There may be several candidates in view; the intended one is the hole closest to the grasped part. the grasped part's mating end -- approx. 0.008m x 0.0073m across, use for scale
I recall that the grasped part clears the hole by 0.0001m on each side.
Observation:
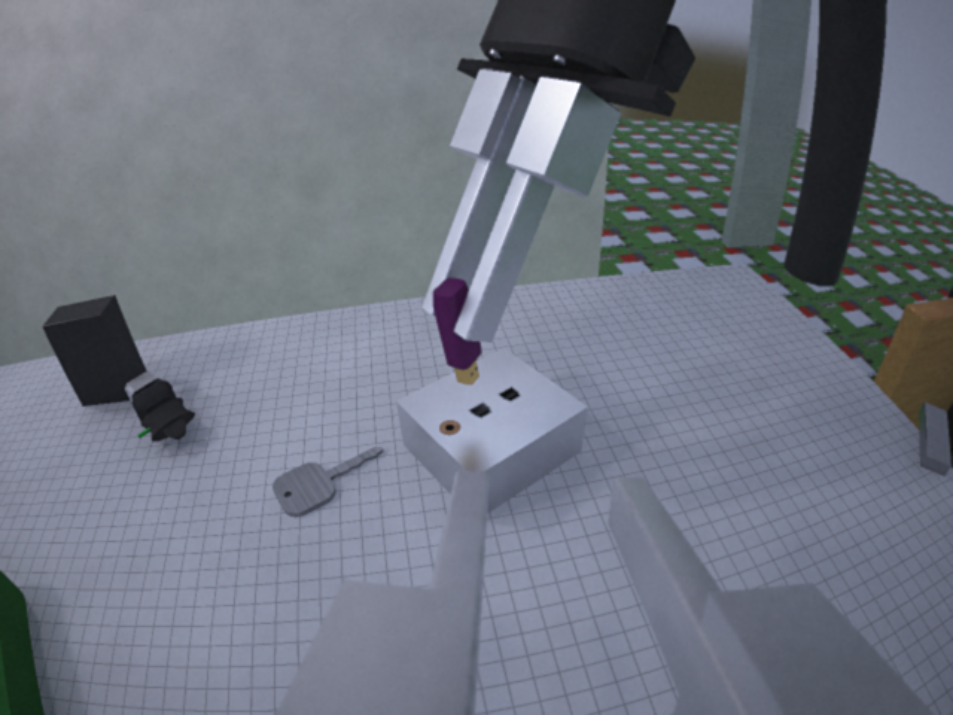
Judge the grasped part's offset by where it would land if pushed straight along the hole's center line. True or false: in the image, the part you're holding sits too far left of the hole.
True
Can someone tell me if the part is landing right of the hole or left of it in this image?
It's landing left of it.
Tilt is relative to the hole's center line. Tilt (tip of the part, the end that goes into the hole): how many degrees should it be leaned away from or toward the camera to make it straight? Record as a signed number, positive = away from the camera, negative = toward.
-4°
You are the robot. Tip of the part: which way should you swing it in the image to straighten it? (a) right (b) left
b
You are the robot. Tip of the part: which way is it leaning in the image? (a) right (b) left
a
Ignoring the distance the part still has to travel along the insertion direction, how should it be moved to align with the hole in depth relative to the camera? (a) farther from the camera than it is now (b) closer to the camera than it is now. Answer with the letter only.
a
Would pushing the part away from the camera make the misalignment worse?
No
